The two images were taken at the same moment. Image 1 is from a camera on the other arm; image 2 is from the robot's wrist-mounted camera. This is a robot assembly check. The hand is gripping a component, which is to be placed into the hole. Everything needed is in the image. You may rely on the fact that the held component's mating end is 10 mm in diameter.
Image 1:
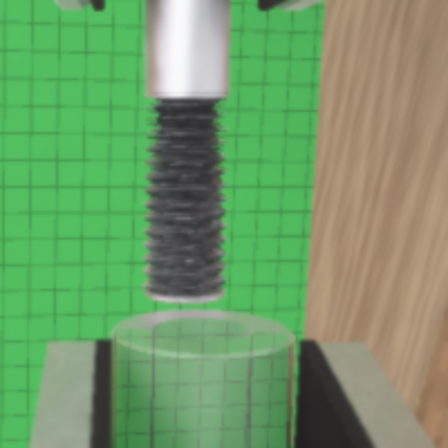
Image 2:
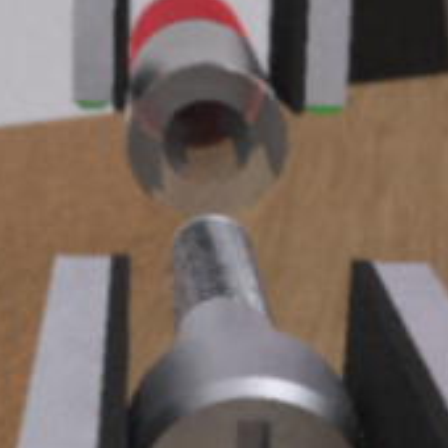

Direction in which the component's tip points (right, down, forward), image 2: [0.01, -0.27, 0.96]
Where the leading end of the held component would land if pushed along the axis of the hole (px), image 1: [184, 301]
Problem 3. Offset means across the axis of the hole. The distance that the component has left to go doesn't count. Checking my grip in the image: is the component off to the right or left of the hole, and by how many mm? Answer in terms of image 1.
Left, 2.0 mm
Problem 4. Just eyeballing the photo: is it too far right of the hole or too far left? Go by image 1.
It's too far left.
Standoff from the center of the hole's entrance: 0.0008 m
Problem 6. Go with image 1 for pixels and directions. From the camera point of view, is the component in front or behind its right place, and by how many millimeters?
Behind, 13.1 mm
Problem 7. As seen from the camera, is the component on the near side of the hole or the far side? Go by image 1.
far
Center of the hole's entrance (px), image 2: [207, 143]
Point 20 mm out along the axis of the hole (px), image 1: [204, 136]
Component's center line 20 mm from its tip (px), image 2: [222, 327]
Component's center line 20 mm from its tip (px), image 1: [186, 124]
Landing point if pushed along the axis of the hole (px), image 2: [210, 250]
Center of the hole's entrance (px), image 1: [202, 329]
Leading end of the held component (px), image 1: [184, 295]
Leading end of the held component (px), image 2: [211, 252]
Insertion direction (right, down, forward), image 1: [0.00, 0.99, 0.14]
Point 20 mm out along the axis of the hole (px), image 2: [218, 200]
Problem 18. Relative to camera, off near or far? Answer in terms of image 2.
Far
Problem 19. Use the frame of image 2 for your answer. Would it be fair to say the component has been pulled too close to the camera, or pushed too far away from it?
pushed
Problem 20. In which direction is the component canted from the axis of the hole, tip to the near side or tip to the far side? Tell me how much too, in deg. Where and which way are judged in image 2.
0°
